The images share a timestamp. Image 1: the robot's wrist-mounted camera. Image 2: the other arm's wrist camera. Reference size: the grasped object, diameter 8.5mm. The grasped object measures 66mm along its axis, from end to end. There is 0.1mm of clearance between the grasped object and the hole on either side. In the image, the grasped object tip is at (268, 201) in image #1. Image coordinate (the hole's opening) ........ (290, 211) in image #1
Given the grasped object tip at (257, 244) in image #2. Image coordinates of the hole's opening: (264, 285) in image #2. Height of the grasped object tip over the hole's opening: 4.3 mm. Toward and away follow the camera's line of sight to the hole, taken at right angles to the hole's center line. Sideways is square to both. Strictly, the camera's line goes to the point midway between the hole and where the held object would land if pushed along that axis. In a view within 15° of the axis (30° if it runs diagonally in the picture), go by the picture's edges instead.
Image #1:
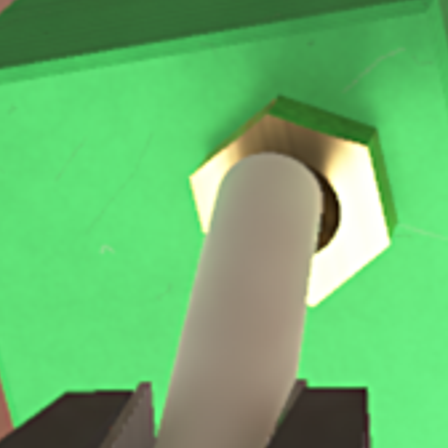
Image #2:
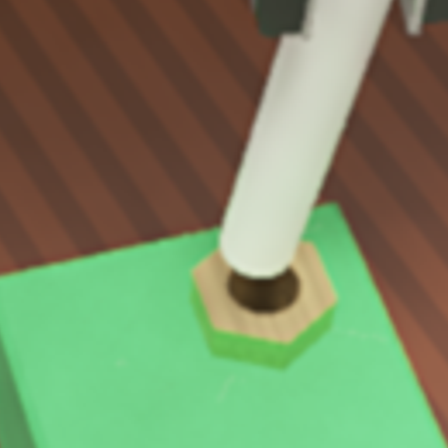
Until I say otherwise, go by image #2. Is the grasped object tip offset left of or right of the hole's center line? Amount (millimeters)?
Left, 1.4 mm
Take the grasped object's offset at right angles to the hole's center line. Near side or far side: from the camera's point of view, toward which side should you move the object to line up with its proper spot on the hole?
Near side
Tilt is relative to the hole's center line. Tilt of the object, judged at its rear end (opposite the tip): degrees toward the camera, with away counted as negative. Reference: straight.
4°
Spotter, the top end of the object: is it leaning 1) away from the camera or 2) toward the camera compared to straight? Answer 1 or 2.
2
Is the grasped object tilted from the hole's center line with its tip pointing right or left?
Left
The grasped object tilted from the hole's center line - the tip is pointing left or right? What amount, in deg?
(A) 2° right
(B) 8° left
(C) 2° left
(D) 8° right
B
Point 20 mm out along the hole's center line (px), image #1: (238, 305)
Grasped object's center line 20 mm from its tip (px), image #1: (245, 321)
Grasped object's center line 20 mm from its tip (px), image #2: (296, 130)
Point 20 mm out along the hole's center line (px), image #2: (280, 162)
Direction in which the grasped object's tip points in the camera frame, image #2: [-0.11, 0.37, 0.92]
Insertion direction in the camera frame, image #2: [0.01, 0.46, 0.89]
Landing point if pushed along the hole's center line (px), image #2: (254, 269)
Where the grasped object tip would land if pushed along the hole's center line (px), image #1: (278, 183)
